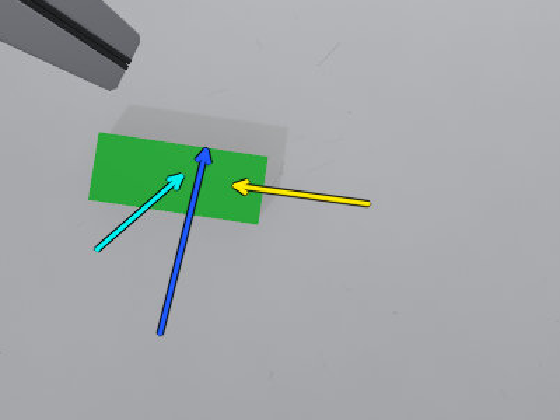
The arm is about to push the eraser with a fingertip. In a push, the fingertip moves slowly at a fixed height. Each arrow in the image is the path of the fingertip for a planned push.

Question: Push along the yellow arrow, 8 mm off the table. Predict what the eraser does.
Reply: It slides along with almost no turn.
